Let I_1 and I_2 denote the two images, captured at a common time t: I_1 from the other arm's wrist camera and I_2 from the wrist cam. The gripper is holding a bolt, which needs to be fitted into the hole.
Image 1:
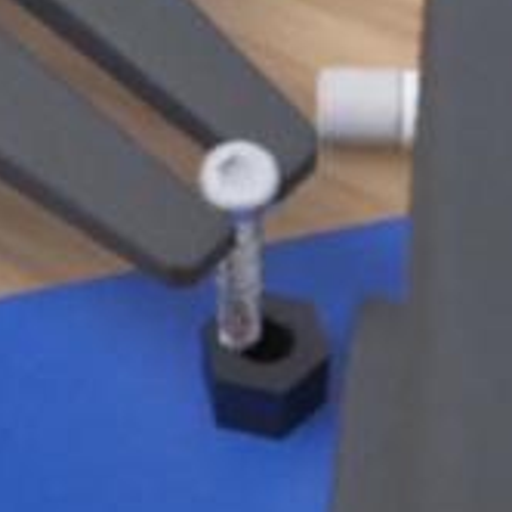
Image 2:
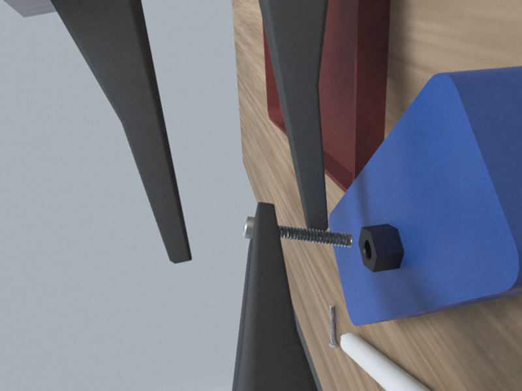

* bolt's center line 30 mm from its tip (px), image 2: (246, 227)
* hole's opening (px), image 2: (367, 249)
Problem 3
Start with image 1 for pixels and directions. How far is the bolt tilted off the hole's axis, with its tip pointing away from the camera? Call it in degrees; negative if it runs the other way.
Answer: 15
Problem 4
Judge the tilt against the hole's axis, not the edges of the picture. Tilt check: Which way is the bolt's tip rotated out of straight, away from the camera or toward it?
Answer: The tip is rotated 15° away from the camera.
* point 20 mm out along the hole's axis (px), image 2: (300, 258)
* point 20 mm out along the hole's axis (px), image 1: (267, 202)
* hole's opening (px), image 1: (265, 338)
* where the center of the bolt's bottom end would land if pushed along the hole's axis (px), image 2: (368, 238)
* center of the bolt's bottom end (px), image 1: (238, 330)
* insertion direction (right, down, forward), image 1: [-0.08, 0.76, 0.64]
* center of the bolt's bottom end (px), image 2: (350, 240)
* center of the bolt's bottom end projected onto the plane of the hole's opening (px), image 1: (239, 365)
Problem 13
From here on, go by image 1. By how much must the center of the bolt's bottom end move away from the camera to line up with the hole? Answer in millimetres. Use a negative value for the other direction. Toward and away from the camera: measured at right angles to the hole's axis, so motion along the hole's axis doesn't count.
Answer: 3.2
